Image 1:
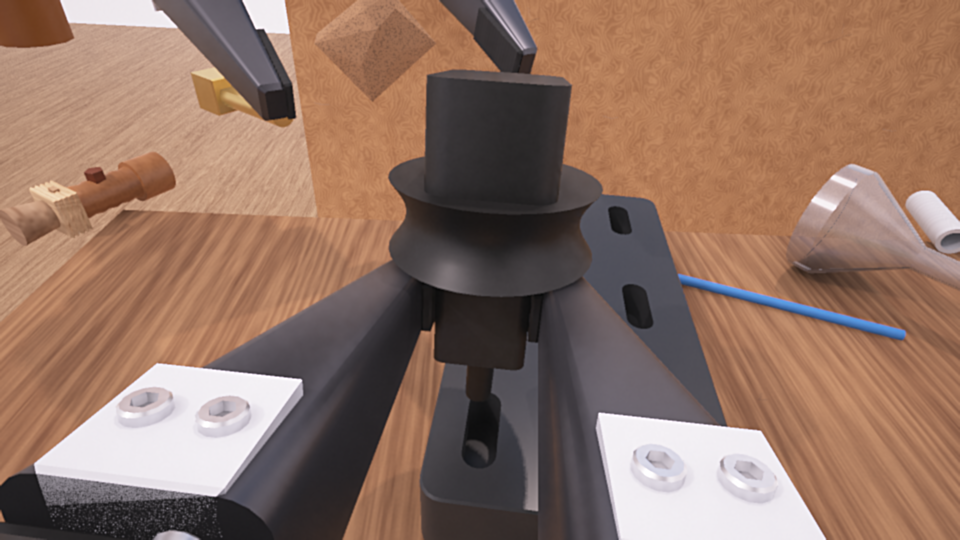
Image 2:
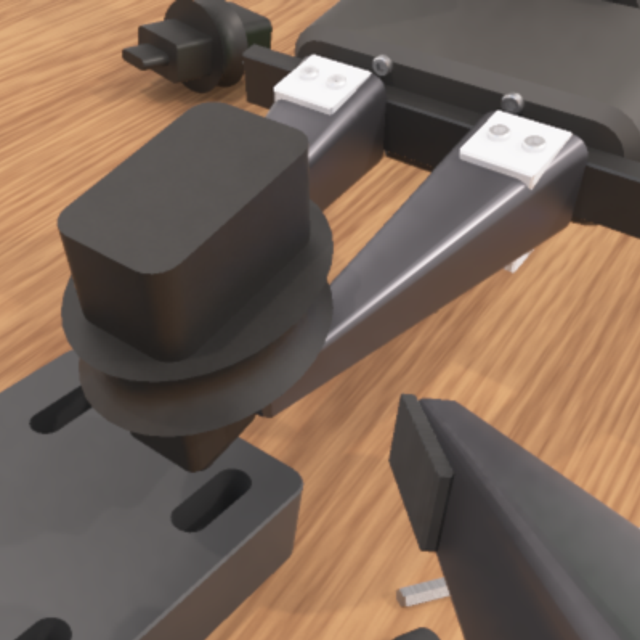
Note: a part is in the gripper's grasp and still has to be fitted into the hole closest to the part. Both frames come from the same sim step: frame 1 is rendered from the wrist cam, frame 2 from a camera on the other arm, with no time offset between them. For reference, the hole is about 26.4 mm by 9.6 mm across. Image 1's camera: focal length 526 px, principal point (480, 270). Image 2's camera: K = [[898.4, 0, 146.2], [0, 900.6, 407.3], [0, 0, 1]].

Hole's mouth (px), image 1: (482, 427)
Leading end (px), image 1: (481, 375)
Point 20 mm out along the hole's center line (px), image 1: (486, 379)
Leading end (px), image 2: (221, 437)
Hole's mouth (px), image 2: (211, 499)
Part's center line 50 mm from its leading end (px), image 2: (198, 280)
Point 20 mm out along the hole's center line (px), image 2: (216, 440)
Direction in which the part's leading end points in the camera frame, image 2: [0.15, 0.62, 0.77]
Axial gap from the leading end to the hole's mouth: 22 mm
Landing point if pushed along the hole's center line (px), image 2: (216, 501)
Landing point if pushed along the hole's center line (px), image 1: (477, 427)
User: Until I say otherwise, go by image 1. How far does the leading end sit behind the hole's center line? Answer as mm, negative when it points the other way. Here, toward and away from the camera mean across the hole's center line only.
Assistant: 0
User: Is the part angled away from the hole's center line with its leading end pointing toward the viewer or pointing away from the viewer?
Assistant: Toward
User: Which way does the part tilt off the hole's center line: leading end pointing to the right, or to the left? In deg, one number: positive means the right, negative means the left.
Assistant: -0.1
